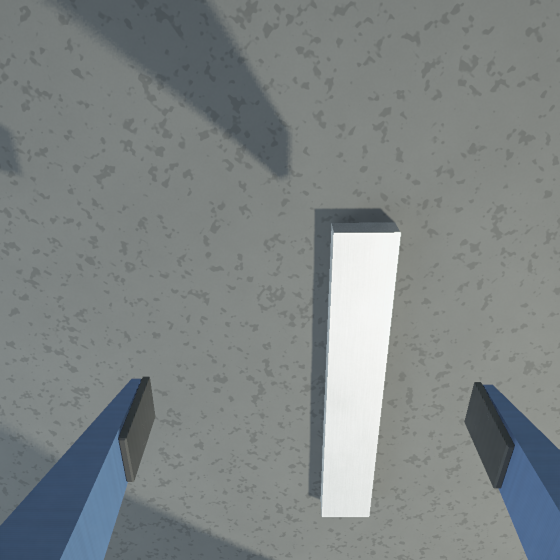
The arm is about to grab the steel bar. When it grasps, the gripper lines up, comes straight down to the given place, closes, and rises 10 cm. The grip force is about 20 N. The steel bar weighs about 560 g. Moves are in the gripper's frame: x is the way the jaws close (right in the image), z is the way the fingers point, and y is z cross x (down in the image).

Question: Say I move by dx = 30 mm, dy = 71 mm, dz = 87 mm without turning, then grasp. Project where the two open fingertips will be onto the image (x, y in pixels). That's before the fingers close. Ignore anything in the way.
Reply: (259, 390) and (446, 393)

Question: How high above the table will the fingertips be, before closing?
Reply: 7 mm

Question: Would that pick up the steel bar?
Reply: Yes

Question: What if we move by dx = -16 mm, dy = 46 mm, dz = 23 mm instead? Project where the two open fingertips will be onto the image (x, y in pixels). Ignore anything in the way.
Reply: (139, 442) and (389, 447)

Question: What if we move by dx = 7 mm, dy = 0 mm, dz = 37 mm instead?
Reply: (194, 332) and (456, 336)
